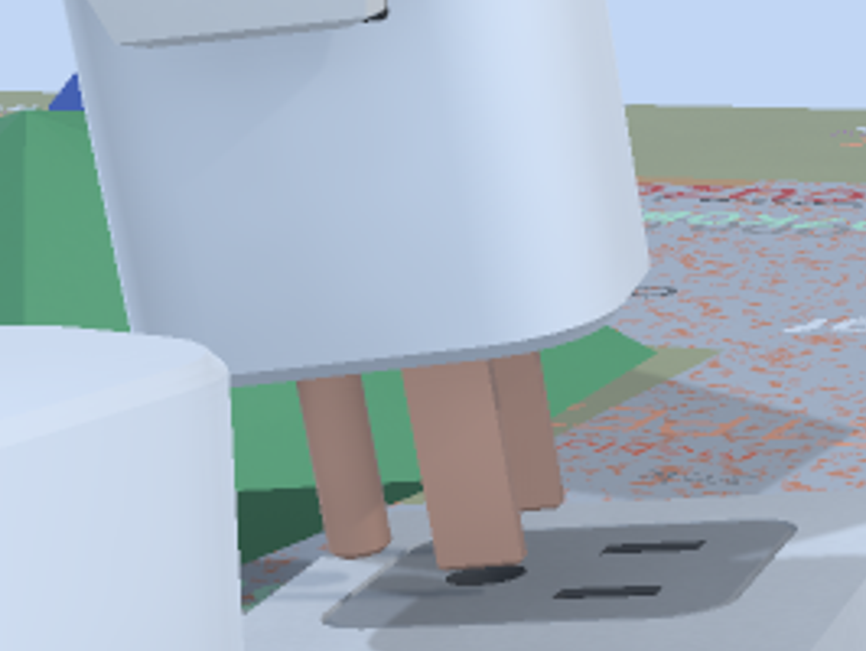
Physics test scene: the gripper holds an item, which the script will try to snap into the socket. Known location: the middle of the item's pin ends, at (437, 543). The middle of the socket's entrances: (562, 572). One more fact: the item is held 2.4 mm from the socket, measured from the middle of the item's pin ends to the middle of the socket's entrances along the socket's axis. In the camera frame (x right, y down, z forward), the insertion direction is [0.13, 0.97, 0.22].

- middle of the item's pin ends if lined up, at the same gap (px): (559, 540)
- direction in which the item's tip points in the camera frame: [0.18, 0.94, 0.28]
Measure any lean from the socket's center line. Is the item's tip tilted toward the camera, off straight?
No.
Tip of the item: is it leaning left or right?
Right.
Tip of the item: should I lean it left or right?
Left.
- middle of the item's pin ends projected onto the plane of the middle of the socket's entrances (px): (440, 574)
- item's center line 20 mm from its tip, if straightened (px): (404, 277)
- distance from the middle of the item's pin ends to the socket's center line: 9.6 mm
